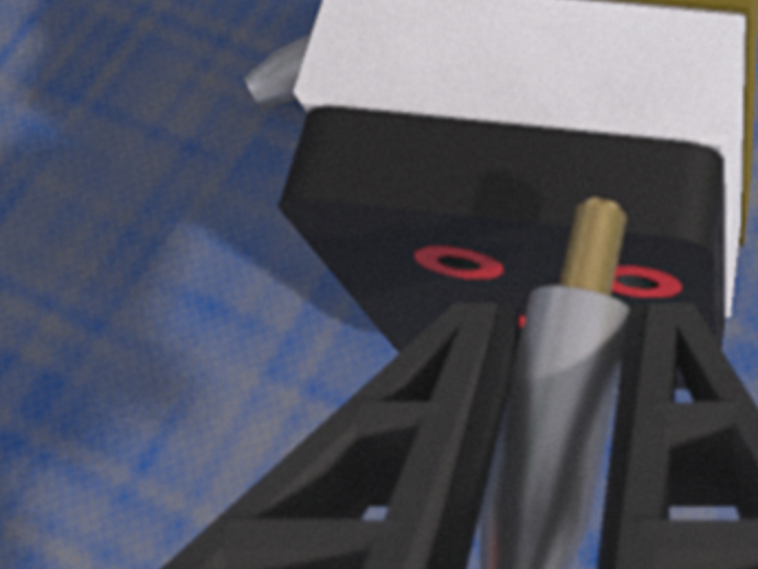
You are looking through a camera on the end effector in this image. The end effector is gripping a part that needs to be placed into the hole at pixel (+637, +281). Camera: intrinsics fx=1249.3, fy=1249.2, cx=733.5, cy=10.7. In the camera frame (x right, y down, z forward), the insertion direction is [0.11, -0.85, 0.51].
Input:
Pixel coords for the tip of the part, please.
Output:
(602, 206)
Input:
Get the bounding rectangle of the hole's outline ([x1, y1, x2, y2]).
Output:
[614, 274, 659, 289]
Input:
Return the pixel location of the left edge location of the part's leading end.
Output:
(585, 202)
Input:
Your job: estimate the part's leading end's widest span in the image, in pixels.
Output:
35 px
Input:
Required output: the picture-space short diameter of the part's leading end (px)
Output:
12 px
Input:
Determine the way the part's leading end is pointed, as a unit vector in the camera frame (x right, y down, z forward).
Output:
[0.15, -0.85, 0.50]
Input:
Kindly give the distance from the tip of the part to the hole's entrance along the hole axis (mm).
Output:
2 mm
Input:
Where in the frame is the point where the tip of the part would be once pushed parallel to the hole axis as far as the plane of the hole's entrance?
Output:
(605, 191)
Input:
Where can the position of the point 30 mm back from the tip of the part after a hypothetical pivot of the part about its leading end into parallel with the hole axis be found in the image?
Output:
(552, 497)
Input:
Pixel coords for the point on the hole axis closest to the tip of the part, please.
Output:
(635, 294)
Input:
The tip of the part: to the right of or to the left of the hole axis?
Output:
left
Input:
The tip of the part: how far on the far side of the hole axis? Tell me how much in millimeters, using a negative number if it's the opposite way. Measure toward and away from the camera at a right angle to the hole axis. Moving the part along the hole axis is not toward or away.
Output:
-29
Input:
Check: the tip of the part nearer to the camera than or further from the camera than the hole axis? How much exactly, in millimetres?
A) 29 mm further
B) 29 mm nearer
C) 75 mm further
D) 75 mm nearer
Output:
B
